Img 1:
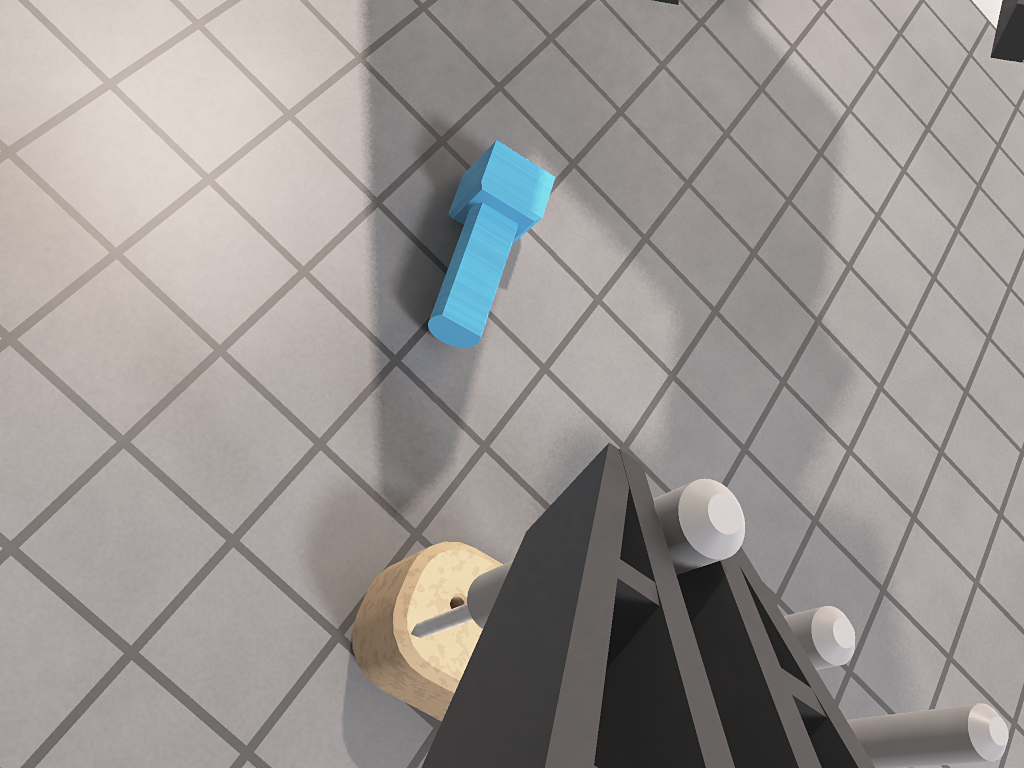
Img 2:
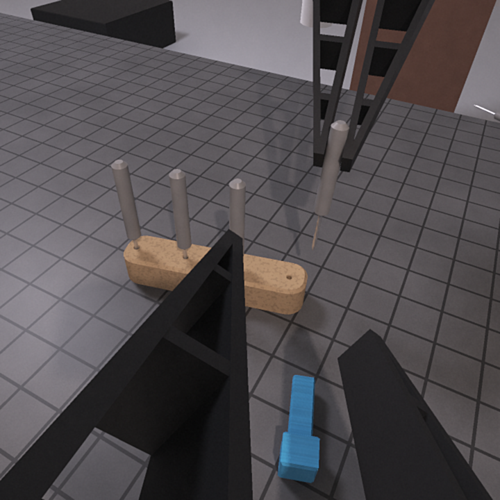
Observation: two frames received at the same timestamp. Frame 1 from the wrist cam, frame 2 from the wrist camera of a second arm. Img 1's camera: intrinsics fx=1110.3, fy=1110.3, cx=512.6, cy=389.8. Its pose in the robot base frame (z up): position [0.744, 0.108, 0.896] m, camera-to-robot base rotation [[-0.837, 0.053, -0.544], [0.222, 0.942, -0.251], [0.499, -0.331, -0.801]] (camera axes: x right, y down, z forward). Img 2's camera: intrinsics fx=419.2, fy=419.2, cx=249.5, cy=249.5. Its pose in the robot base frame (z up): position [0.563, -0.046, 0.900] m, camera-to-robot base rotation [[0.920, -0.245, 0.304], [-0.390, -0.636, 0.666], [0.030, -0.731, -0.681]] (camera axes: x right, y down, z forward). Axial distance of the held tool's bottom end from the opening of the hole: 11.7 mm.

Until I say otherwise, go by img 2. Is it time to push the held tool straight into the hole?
No. Shift the held tool 10.4 mm left and 12.2 mm toward the camera. Then slide it straight in.
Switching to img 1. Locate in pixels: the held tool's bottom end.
(411, 633)
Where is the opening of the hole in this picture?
(458, 604)
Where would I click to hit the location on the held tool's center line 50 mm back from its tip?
(582, 568)
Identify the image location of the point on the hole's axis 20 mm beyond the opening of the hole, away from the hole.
(518, 581)
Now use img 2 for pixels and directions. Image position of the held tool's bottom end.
(312, 250)
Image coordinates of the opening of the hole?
(289, 277)
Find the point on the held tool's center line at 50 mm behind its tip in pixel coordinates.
(329, 173)
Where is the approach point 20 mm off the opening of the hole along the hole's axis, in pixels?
(293, 251)
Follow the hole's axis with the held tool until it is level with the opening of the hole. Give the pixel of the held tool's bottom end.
(309, 265)
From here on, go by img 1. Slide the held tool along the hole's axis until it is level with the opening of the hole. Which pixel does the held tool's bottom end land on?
(381, 645)
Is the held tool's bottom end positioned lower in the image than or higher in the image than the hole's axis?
lower
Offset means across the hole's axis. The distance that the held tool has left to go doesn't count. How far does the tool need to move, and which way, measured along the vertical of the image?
1.8 mm toward the top
